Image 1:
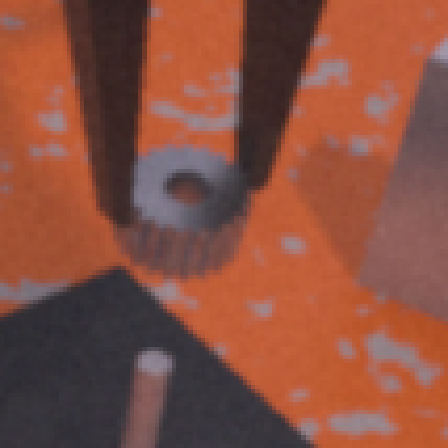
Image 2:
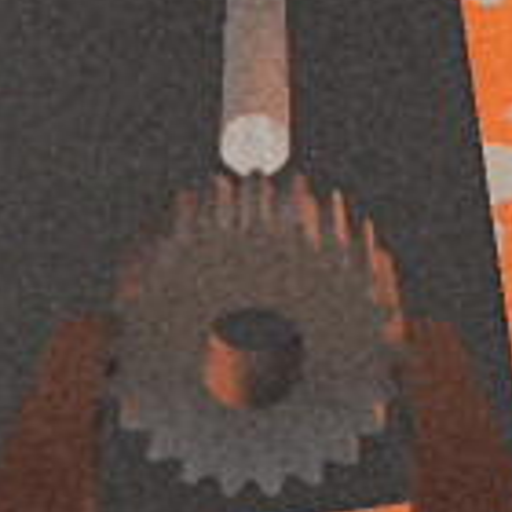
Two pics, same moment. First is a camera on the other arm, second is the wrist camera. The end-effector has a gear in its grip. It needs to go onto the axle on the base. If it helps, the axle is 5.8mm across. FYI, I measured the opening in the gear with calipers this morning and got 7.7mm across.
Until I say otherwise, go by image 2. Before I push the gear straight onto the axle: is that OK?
Not yet. Swing the gear's back end 5.5 degrees further from the camera, pivoting on its leading end. Shift the gear 1 mm nearer to the camera. Then push it straight on.
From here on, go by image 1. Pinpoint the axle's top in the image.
(154, 360)
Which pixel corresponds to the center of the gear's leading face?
(175, 235)
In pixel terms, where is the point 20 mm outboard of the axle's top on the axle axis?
(171, 272)
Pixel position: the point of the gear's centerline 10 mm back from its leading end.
(187, 189)
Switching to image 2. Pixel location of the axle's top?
(255, 148)
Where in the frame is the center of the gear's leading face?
(254, 302)
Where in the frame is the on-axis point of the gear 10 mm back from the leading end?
(253, 356)
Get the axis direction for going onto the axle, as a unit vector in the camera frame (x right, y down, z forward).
[0.00, -0.35, 0.94]
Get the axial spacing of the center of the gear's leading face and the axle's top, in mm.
27
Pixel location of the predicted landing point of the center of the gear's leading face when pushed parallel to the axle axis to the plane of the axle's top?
(255, 157)
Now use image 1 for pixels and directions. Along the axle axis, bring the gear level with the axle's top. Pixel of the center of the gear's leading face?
(152, 357)
